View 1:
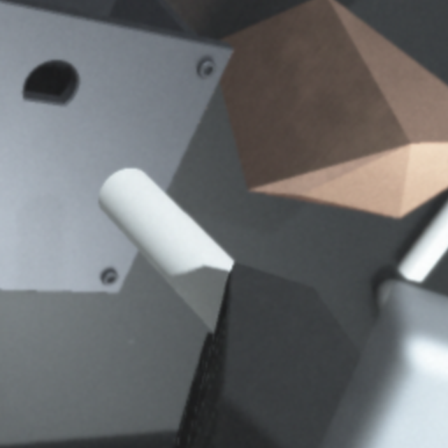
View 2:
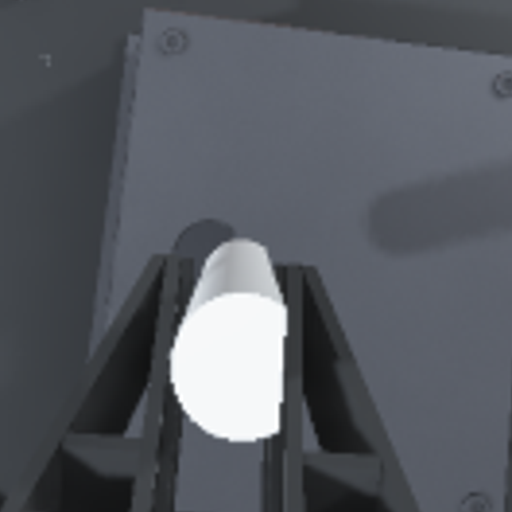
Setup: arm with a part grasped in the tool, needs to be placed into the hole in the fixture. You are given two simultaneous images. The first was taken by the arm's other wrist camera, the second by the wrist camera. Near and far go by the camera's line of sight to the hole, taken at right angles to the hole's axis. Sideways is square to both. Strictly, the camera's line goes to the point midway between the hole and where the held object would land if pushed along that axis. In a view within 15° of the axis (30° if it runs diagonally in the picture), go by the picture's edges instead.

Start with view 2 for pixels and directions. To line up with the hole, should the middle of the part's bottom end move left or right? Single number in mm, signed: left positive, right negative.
-0.1
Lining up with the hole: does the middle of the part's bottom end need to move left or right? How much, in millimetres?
0.1 mm right
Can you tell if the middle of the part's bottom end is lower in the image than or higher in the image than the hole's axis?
Lower
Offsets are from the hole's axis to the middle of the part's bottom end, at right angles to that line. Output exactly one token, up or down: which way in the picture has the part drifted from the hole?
down
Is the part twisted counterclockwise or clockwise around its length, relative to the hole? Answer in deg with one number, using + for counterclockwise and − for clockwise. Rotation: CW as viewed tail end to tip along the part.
+2.5
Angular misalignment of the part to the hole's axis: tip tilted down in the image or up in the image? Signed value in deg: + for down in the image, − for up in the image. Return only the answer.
-0.4
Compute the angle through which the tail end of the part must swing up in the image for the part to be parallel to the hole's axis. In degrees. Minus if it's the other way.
+0.4
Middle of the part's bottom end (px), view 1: [124, 194]
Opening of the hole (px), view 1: [51, 87]
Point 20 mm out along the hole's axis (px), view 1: [90, 140]
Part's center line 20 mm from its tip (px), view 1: [176, 247]
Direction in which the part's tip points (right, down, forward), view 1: [-0.51, -0.55, 0.66]
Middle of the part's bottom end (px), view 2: [240, 279]
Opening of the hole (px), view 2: [209, 258]
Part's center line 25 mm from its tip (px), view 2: [241, 294]
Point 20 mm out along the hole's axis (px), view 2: [224, 264]
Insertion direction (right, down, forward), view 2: [-0.12, 0.16, 0.98]
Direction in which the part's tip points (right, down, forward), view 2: [0.02, 0.16, 0.99]
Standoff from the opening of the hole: 38.2 mm
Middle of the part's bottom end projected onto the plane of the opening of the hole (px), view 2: [209, 263]
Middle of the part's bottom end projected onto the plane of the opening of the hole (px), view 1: [47, 86]
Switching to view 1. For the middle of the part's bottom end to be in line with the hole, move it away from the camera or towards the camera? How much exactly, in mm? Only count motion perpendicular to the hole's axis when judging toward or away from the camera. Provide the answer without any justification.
0.7 mm away
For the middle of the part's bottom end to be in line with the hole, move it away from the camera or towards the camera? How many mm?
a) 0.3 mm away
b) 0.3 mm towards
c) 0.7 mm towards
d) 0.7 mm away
d
